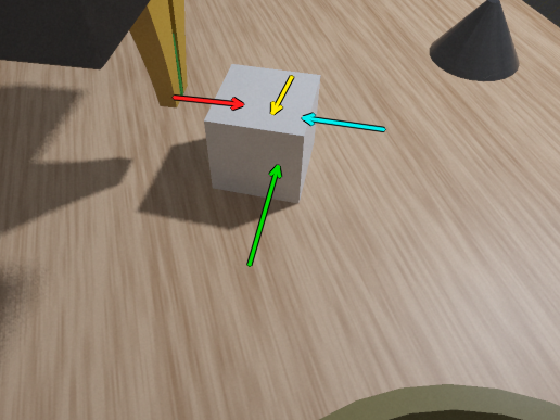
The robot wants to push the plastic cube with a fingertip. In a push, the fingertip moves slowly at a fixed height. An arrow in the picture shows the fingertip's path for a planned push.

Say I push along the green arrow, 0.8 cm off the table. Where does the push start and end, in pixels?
From (249, 264) to (277, 166)

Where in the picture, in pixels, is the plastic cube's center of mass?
(265, 133)

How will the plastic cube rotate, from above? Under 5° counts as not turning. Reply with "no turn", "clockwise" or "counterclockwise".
counterclockwise
